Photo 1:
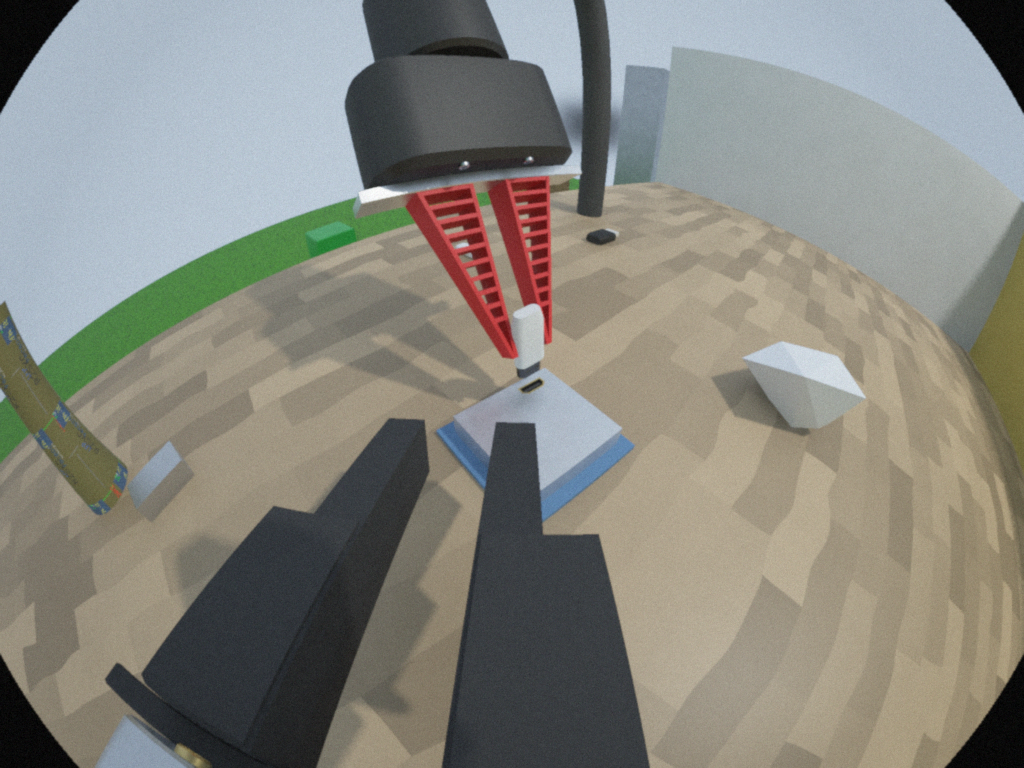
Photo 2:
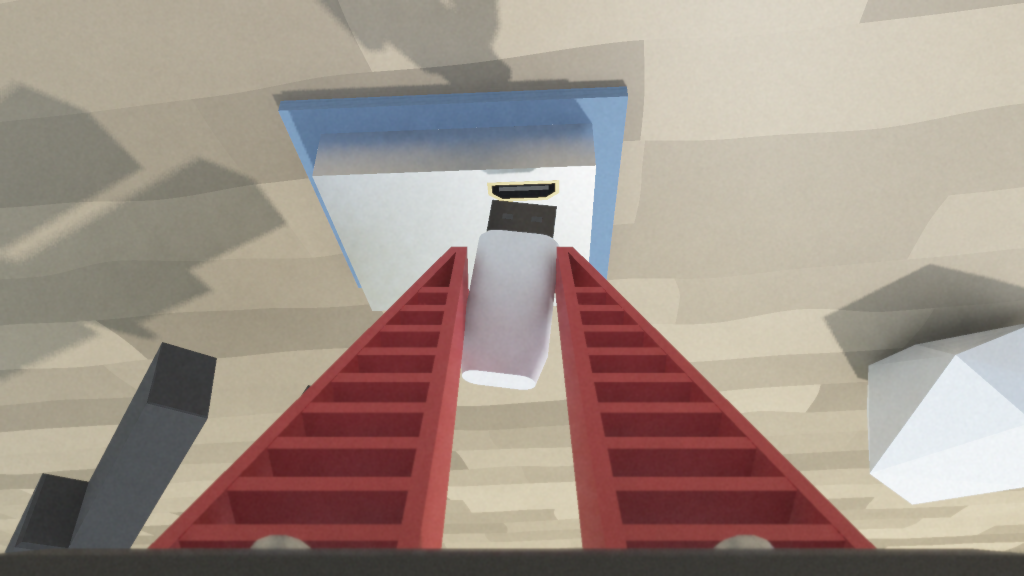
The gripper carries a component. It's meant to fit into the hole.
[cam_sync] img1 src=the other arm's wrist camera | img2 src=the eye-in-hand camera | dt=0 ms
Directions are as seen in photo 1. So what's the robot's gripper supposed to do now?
Tilt the component's rear end 5 degrees right and 5 degrees farther from the camera, pivoting on its tip. Roll it 3 degrees counterclockwise, as seen from its rear end. Shift the component 2.1 mm right and 2.5 mm closer to the camera. Then guide it straight in.
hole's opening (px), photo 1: [532, 386]
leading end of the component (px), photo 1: [529, 372]
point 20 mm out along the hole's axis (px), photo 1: [535, 357]
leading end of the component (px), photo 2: [524, 208]
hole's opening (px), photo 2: [523, 191]
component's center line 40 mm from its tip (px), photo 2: [499, 376]
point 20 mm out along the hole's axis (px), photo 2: [524, 263]
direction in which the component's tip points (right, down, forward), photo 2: [0.13, -0.84, 0.52]
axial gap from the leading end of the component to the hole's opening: 7.7 mm
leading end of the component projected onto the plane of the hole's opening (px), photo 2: [524, 181]
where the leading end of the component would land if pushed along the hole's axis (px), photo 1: [529, 382]
